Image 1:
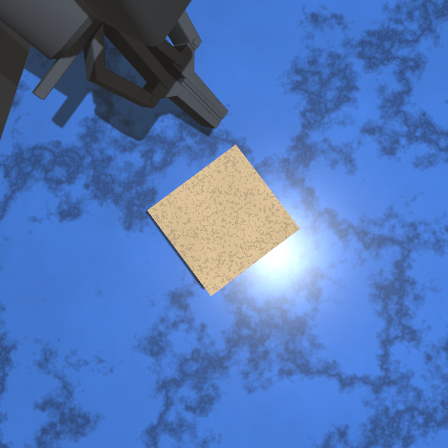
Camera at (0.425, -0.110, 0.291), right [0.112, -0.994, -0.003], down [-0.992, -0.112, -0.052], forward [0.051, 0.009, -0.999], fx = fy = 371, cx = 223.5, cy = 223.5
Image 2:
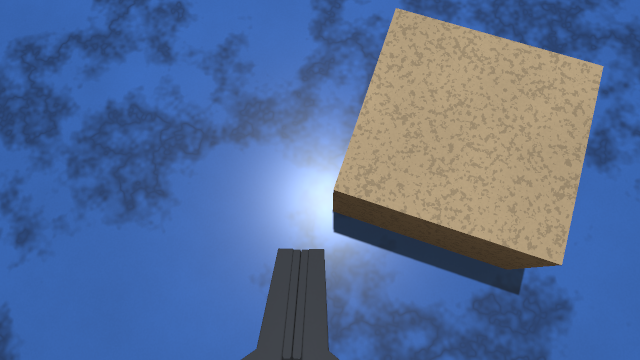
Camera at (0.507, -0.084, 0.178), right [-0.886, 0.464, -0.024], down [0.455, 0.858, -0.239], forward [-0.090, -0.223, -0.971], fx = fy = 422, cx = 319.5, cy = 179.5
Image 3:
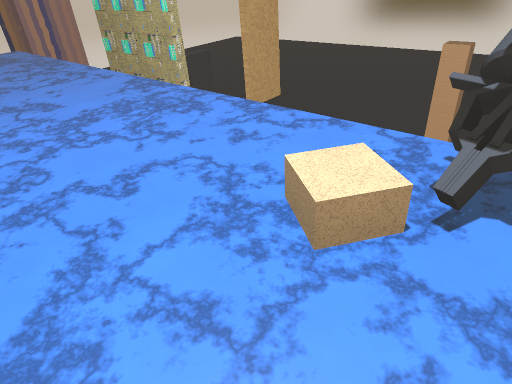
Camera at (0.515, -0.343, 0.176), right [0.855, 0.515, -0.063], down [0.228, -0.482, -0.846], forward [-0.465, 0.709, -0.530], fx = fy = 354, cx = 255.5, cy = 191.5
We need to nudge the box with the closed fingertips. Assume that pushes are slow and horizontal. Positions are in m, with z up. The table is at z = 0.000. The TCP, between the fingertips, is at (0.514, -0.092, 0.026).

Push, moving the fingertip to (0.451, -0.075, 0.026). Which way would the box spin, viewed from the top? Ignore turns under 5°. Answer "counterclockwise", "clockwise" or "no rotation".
counterclockwise
